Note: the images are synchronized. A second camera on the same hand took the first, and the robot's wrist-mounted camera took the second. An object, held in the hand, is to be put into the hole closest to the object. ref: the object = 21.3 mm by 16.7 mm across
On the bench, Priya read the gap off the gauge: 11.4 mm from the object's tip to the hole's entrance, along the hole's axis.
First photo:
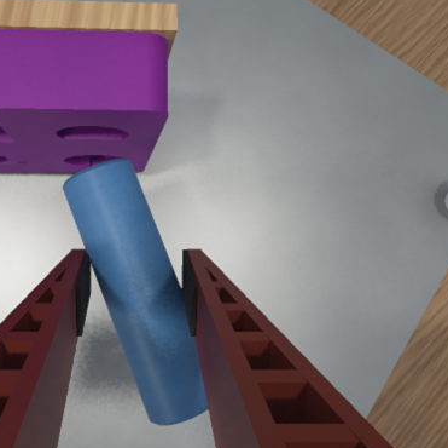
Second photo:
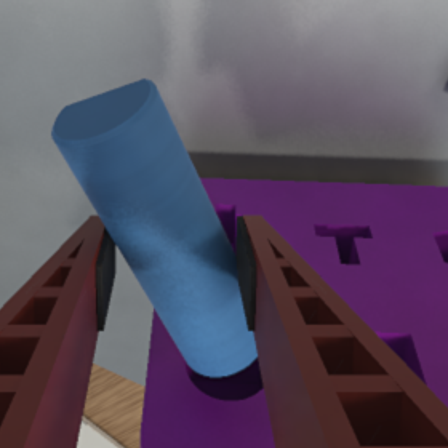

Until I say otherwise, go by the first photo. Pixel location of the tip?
(95, 171)
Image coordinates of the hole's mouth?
(92, 134)
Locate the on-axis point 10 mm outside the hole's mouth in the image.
(92, 168)
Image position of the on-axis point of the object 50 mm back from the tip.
(159, 337)
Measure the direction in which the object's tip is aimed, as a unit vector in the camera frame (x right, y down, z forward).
[-0.37, -0.92, 0.12]
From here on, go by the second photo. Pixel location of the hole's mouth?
(228, 362)
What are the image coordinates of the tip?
(225, 338)
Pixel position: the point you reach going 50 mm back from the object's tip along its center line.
(143, 184)
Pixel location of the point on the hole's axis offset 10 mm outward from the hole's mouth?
(229, 335)
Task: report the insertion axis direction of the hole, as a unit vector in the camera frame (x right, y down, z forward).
[0.00, 0.84, 0.55]
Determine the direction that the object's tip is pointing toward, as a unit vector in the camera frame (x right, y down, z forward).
[0.37, 0.78, 0.51]
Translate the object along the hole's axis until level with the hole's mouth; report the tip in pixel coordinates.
(223, 369)
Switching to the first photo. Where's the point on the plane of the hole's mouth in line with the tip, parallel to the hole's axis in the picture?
(96, 133)
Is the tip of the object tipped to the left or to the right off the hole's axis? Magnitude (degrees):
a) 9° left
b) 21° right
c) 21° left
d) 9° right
c
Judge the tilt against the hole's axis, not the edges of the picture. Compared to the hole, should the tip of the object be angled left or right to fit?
Right.
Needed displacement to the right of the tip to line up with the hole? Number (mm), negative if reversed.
-1
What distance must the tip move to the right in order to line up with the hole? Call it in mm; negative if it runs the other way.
-1
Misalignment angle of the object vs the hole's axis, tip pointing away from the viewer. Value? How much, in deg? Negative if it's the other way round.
2
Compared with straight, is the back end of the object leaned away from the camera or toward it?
Toward the camera
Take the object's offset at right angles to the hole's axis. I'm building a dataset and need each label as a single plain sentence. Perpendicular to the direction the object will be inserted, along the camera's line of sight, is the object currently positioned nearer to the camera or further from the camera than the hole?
It is positioned nearer to the camera.
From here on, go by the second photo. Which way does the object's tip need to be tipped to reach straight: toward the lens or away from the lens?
Toward the lens, by 3°.
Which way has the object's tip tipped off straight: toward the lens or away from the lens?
Away from the lens, by 3°.
